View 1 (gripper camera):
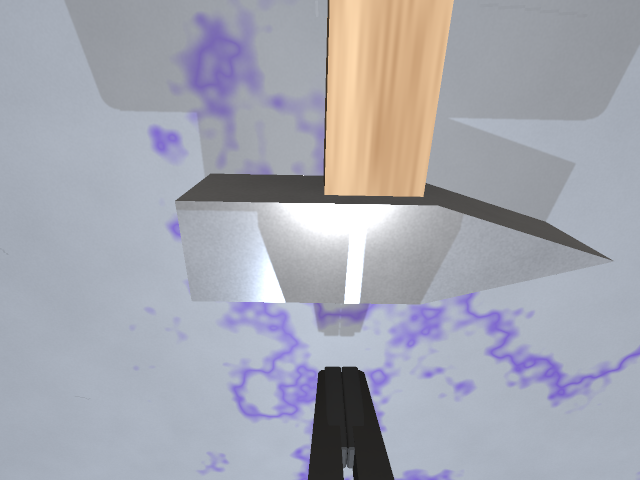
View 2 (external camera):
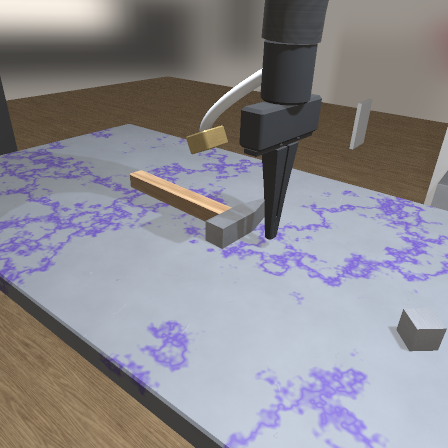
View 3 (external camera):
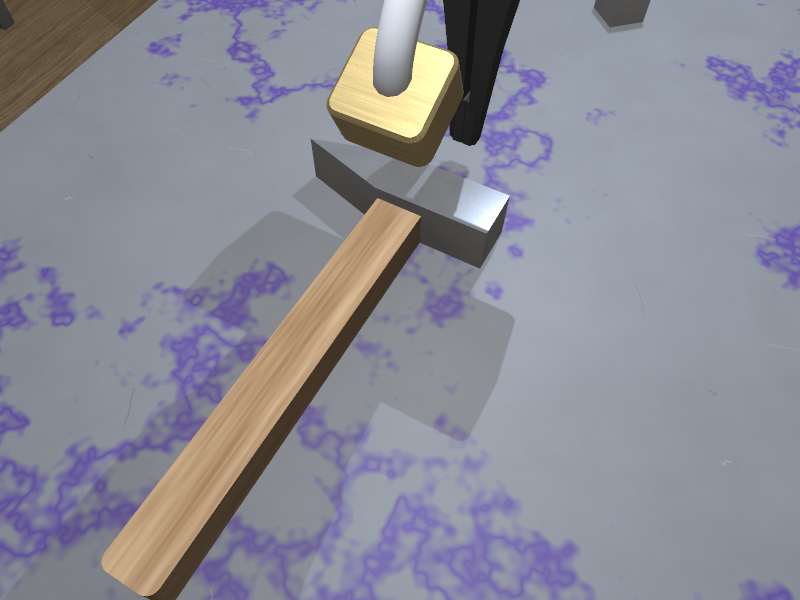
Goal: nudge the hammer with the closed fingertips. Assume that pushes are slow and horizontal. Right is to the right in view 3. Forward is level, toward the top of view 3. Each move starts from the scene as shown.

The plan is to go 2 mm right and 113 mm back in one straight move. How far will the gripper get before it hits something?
About 43 mm

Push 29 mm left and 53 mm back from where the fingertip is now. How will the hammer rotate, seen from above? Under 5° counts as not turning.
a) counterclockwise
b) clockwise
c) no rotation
c

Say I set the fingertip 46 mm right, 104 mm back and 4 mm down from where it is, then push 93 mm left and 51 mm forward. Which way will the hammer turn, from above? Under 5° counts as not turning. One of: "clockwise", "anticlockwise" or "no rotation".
no rotation

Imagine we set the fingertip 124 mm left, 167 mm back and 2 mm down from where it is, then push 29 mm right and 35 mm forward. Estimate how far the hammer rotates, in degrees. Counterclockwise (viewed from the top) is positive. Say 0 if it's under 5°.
0

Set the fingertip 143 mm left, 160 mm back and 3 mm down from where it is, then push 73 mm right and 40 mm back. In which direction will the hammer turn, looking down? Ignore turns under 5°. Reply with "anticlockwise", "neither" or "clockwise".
anticlockwise

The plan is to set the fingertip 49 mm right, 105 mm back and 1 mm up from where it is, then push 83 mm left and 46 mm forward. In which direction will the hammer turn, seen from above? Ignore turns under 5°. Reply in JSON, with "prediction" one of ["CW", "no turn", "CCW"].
{"prediction": "no turn"}

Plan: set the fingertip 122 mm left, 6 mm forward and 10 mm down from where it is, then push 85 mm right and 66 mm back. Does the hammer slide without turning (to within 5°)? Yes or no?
Yes

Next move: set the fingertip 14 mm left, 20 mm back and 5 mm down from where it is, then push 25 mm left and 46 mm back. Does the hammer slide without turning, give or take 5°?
Yes

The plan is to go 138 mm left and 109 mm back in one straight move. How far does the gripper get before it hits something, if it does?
About 40 mm

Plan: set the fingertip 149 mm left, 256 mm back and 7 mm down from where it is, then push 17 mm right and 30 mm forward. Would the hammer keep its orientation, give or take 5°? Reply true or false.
true
